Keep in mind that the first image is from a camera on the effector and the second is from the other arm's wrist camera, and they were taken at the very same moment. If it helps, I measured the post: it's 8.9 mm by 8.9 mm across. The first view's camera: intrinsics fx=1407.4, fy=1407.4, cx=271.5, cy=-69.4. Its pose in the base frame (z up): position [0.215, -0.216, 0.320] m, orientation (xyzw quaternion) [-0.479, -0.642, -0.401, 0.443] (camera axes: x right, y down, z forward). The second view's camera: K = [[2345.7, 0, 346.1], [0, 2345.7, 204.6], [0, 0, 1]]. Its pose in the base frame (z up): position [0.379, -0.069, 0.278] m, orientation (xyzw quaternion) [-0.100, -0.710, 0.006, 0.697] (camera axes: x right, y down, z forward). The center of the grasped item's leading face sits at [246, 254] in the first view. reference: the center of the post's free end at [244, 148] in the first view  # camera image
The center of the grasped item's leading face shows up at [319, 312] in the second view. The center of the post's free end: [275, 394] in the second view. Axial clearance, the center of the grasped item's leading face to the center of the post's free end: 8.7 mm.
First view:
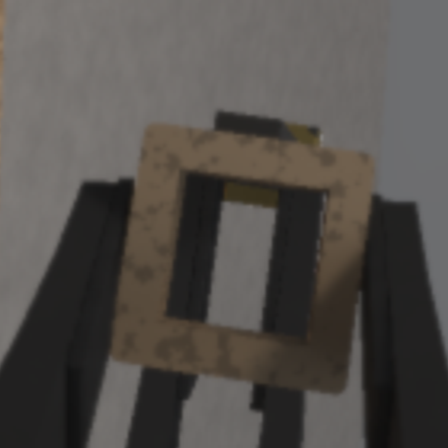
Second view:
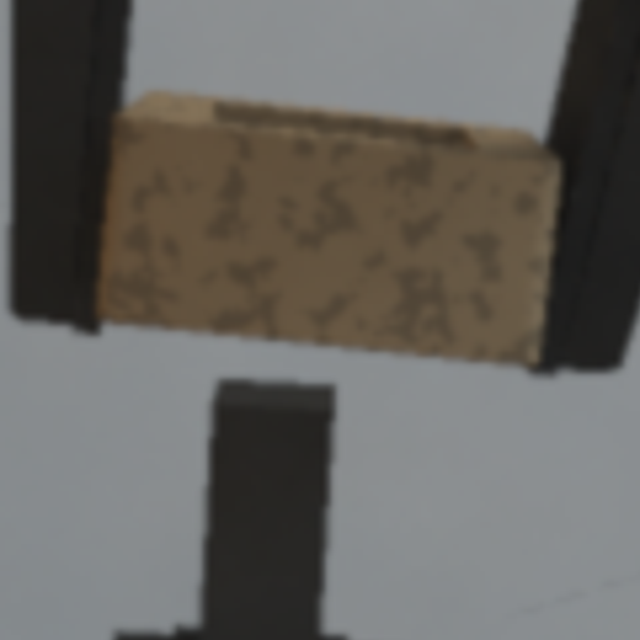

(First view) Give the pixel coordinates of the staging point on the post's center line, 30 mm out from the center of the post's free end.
[224, 136]

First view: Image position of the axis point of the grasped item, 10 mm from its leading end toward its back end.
[244, 255]

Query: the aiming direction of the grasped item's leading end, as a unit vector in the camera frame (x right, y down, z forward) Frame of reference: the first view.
[0.01, 0.21, 0.98]

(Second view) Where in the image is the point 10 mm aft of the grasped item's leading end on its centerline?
[334, 165]

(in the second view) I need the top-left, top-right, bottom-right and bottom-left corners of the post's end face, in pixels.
[218, 377], [336, 385], [335, 411], [211, 403]

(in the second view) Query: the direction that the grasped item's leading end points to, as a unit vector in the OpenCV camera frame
[-0.11, 0.99, 0.11]

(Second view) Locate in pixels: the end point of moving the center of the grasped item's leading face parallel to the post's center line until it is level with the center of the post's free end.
[311, 438]

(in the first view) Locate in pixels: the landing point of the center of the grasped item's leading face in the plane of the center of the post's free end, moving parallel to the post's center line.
[251, 252]

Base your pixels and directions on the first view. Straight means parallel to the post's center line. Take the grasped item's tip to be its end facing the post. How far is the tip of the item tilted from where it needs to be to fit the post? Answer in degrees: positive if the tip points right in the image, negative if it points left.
-3°

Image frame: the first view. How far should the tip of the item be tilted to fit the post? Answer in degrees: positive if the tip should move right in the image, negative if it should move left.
+3°

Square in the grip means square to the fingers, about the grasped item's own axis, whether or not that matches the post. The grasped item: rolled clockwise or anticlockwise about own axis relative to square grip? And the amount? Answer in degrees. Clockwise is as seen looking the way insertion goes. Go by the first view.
4° clockwise

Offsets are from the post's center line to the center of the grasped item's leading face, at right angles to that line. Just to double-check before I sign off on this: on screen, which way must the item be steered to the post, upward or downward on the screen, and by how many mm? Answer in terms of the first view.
Upward, 13.6 mm

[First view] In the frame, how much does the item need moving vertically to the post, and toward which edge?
13.6 mm, toward the top edge

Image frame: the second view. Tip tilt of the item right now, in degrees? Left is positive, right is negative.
+3°

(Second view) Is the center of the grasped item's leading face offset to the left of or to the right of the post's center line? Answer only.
right

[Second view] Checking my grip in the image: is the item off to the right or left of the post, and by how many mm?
Right, 2.7 mm
